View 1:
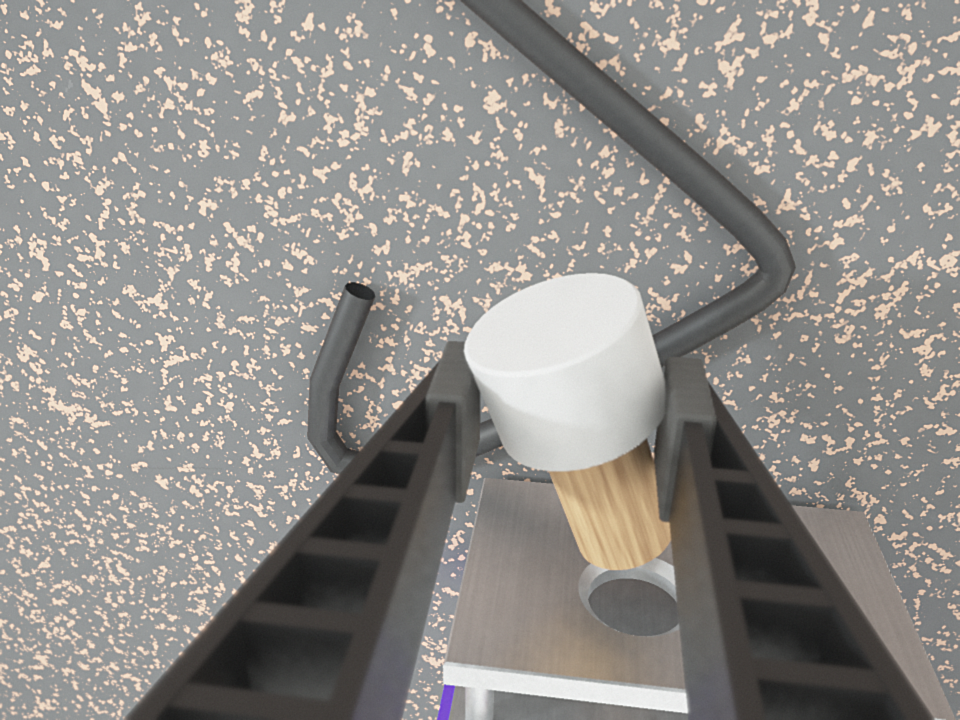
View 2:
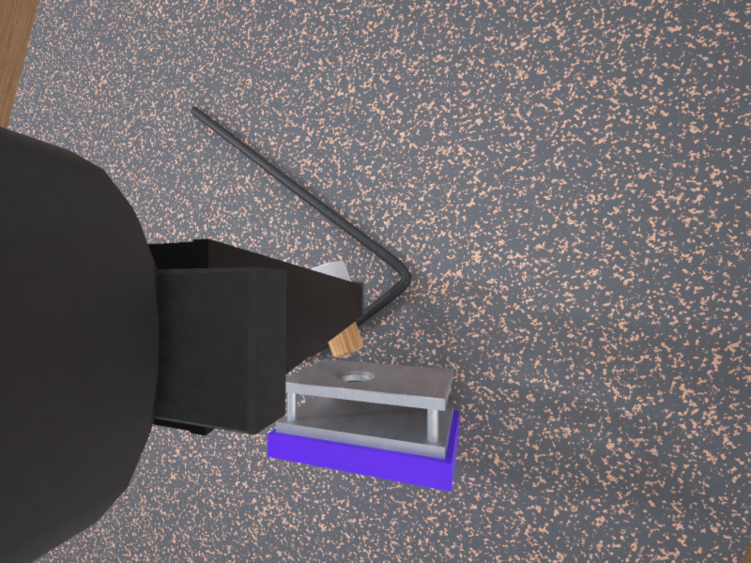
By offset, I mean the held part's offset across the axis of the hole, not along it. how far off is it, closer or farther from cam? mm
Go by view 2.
farther, 1.1 mm

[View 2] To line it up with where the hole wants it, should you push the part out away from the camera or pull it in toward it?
Pull in

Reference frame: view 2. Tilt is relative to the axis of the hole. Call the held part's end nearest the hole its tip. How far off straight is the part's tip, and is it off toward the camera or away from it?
2.6°, toward the camera

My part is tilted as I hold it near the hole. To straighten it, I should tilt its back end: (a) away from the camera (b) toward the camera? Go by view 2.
b

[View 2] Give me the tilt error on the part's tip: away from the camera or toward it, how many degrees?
Toward the camera, 2.6°

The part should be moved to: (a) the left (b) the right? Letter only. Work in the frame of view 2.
b

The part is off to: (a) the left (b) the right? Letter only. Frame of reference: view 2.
a

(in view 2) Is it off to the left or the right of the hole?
left

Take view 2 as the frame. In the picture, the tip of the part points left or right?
right

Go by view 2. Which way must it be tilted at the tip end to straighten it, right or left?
left

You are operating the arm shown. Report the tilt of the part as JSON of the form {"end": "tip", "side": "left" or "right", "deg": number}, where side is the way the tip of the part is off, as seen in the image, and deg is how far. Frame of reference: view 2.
{"end": "tip", "side": "right", "deg": 20.4}
